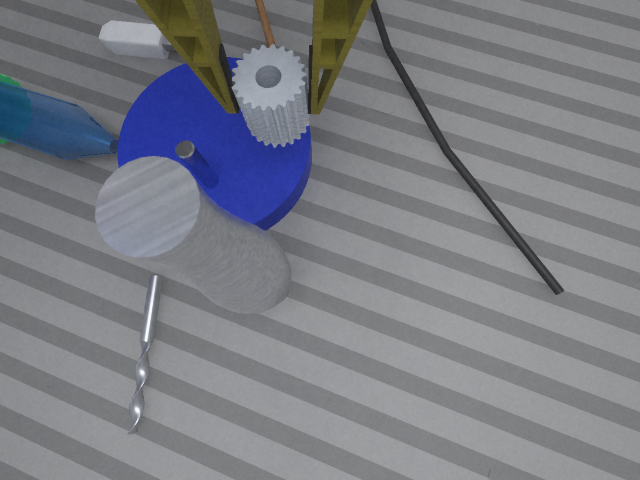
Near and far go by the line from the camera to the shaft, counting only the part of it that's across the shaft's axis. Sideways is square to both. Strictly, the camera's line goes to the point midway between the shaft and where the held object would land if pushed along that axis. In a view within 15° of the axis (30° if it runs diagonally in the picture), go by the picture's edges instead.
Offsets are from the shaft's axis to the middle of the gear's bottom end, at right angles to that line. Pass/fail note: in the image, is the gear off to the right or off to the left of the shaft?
Off to the right

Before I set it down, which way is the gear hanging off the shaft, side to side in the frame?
Right
